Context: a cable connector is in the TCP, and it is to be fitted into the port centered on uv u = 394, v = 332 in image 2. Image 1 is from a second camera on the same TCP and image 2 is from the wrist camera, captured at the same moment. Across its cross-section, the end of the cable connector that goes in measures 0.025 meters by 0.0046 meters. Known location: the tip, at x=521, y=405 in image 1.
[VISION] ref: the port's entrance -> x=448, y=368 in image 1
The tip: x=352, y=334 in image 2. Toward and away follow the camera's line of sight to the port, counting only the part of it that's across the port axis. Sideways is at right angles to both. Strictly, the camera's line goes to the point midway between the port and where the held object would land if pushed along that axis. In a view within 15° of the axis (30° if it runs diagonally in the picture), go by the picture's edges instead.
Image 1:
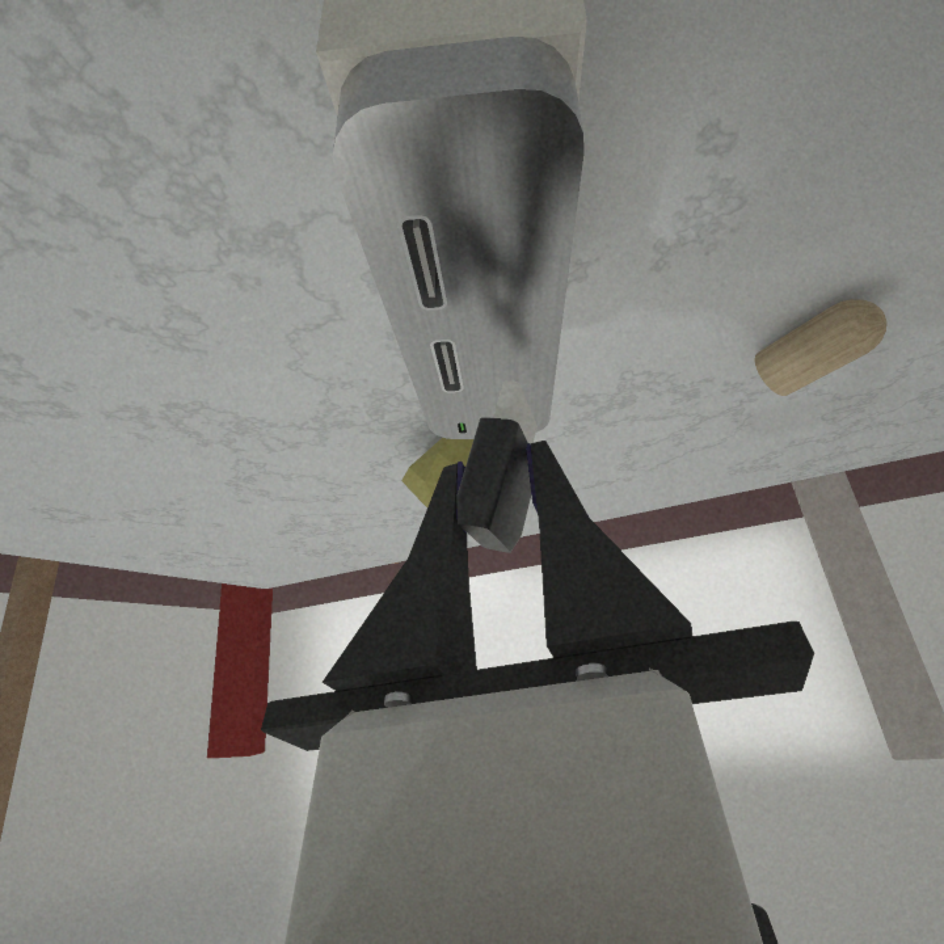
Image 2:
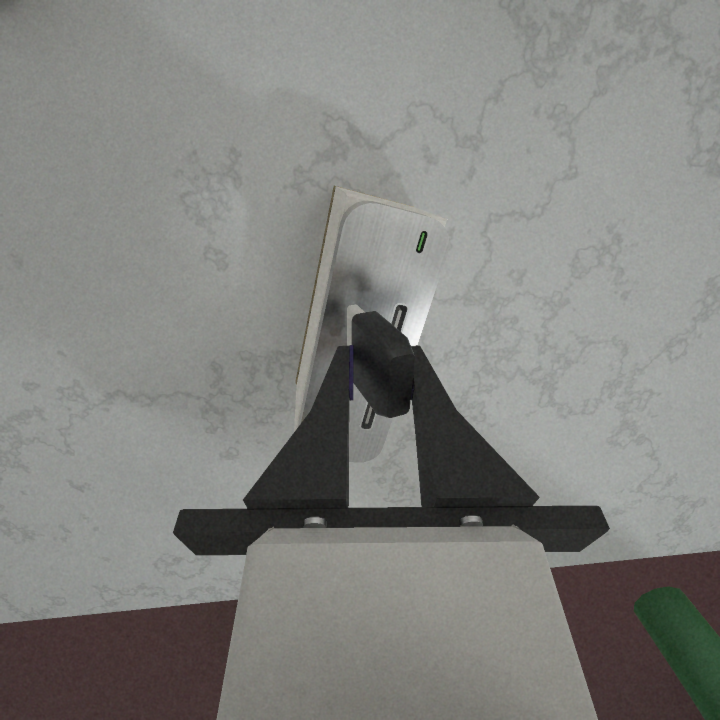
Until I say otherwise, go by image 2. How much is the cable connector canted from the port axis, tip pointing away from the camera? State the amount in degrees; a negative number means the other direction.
-9.3
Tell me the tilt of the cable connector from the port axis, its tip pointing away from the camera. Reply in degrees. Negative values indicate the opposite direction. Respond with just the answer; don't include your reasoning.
-9.3
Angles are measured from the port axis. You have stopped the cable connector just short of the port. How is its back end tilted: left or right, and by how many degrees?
Right, 14.0°
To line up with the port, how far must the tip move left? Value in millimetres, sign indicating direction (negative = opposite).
-16
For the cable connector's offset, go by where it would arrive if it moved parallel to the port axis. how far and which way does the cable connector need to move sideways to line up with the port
16 mm right
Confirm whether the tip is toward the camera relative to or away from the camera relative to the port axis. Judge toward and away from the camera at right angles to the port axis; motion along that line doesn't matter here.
Toward
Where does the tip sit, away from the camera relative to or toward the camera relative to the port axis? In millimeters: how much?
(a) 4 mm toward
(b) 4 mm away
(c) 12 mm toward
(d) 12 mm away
c
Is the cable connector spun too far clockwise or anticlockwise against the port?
anticlockwise
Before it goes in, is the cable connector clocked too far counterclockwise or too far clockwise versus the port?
counterclockwise
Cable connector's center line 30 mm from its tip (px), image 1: x=494, y=505
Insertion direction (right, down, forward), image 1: [-0.02, -0.93, 0.37]
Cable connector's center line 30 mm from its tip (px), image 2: x=387, y=372
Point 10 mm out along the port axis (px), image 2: x=399, y=342
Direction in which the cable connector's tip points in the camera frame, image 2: [-0.40, -0.47, 0.79]
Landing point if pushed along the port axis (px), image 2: x=349, y=322
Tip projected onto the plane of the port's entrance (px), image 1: x=518, y=365
